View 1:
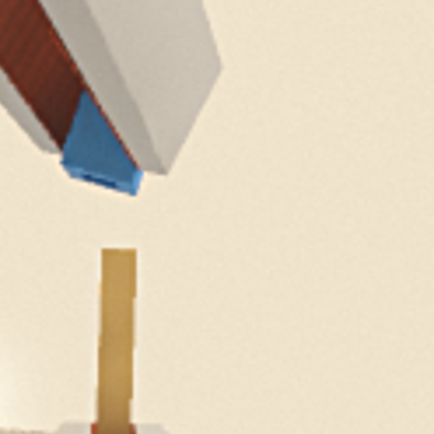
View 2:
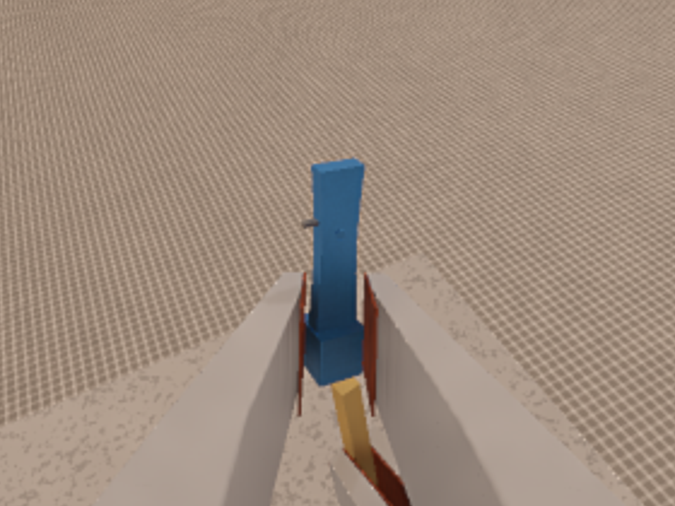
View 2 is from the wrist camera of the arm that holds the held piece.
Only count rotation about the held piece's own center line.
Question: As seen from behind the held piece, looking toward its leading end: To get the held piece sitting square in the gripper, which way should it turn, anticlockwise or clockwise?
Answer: Clockwise
